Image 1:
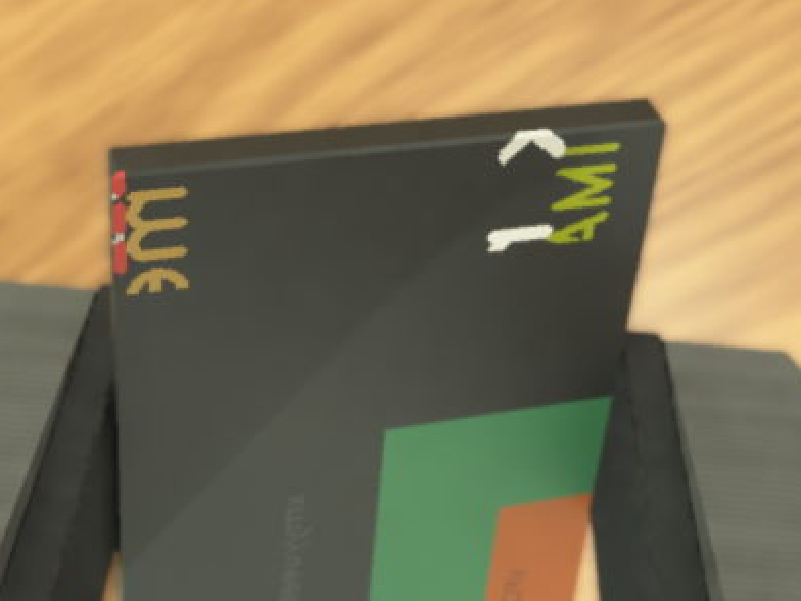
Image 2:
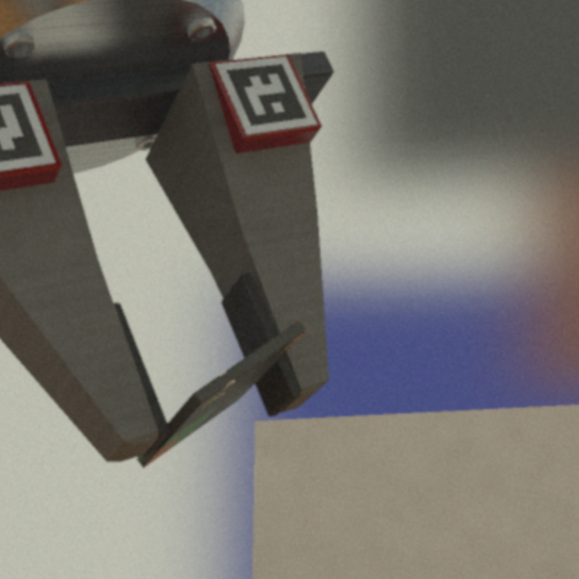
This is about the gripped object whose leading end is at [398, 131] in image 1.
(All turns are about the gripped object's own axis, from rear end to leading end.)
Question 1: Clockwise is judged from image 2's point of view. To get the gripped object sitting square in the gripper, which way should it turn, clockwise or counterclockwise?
clockwise
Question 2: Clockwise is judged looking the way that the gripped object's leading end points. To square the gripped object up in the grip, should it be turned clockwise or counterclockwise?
counterclockwise
